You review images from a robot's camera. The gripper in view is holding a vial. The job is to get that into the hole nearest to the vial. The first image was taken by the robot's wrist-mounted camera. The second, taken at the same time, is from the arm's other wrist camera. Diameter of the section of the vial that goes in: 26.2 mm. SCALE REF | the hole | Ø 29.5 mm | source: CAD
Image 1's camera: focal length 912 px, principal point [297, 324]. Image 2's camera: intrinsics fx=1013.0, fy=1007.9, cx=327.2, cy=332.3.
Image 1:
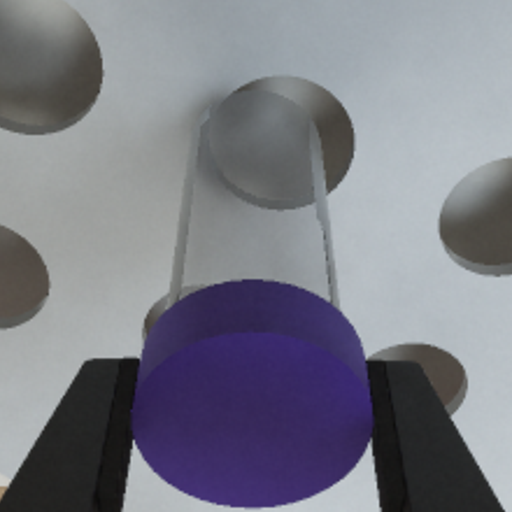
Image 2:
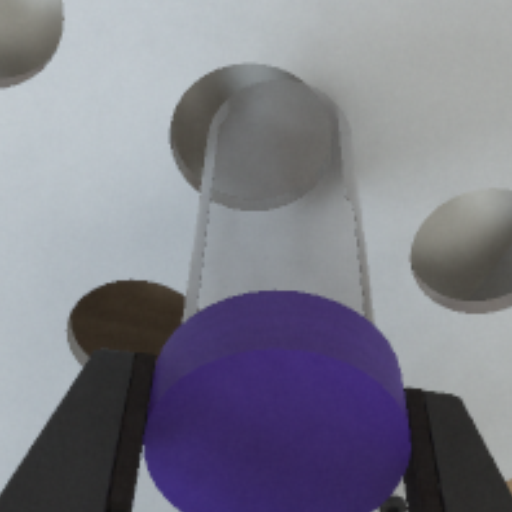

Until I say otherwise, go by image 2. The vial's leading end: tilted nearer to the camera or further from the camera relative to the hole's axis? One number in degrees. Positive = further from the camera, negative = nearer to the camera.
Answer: 0
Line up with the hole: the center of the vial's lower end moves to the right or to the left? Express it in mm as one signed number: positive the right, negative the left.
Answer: -5
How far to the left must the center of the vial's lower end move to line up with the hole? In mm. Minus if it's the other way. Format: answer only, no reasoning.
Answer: 5
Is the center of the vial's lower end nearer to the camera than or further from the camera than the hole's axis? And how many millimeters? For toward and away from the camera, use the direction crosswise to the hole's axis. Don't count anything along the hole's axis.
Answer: 0 mm
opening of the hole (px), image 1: [281, 146]
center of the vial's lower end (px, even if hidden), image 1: [255, 150]
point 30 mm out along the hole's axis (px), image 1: [284, 224]
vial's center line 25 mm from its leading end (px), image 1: [254, 214]
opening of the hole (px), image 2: [251, 140]
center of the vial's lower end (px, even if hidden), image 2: [280, 145]
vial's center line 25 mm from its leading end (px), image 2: [280, 217]
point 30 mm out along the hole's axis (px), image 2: [246, 227]
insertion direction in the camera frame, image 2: [-0.03, -0.61, 0.79]
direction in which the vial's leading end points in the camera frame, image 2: [-0.03, -0.61, 0.79]
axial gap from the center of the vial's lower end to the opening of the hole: 1 mm
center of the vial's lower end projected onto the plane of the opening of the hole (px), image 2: [280, 143]
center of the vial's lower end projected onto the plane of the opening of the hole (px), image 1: [255, 148]
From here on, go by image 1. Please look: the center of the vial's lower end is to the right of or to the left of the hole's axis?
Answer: left
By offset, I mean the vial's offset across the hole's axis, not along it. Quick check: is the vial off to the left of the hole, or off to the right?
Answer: It's off to the left.
